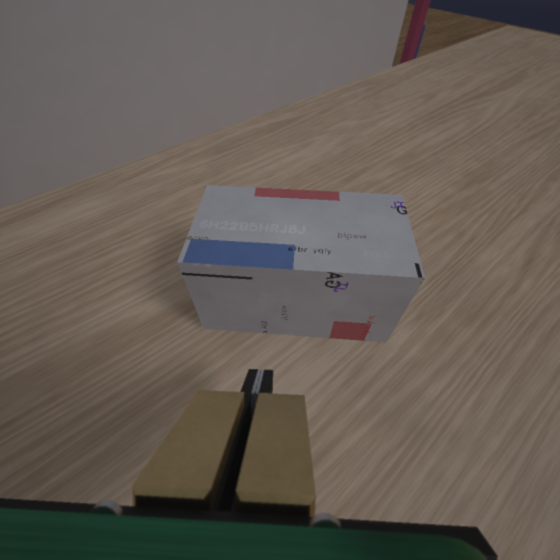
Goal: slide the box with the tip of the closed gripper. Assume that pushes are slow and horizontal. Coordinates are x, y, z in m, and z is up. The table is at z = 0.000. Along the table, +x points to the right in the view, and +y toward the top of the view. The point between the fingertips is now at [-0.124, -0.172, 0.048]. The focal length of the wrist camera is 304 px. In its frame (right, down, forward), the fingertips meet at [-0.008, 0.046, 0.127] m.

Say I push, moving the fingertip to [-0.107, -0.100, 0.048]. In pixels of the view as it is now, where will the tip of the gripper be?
[294, 261]

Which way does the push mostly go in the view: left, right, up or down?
up

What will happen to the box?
It slides along with almost no turn.
